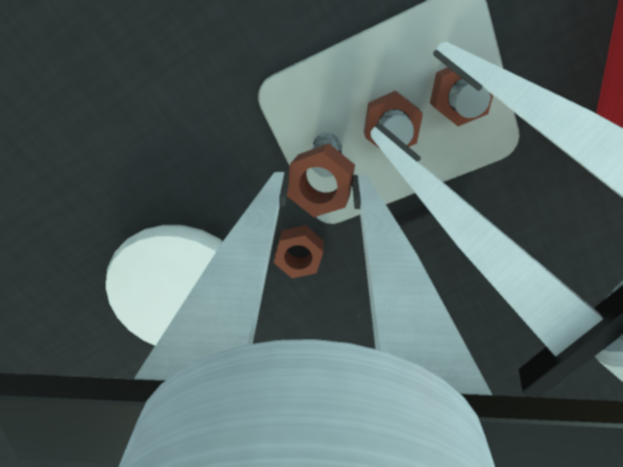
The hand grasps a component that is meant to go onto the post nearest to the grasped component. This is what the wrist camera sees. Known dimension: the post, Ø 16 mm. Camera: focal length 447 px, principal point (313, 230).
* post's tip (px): (326, 162)
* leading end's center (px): (324, 175)
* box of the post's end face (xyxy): [311, 147, 341, 176]
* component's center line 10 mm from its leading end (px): (319, 182)
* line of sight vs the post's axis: 18°
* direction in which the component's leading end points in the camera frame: [0.23, -0.44, 0.87]
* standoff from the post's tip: 18 mm
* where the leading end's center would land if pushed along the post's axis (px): (324, 162)
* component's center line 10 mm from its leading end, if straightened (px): (324, 183)

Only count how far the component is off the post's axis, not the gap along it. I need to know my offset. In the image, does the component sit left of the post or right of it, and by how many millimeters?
Left of it, 1 mm

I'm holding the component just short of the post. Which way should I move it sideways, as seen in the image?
Right.

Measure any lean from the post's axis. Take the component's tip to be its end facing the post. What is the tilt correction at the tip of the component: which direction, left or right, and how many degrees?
Left, 11°

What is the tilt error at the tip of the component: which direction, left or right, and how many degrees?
Right, 11°
